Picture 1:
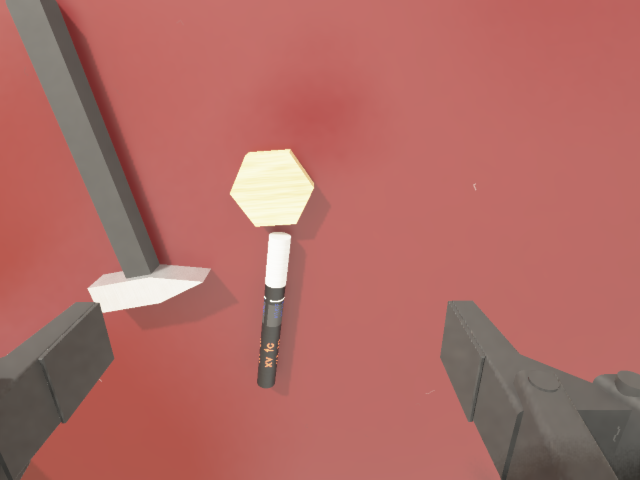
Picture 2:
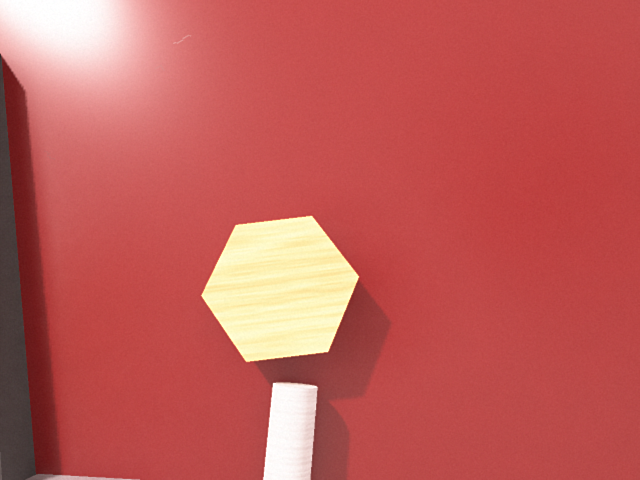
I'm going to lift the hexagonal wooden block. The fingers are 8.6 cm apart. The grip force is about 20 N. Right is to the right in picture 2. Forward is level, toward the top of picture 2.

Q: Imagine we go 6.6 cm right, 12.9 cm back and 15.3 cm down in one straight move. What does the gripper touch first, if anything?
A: Nothing
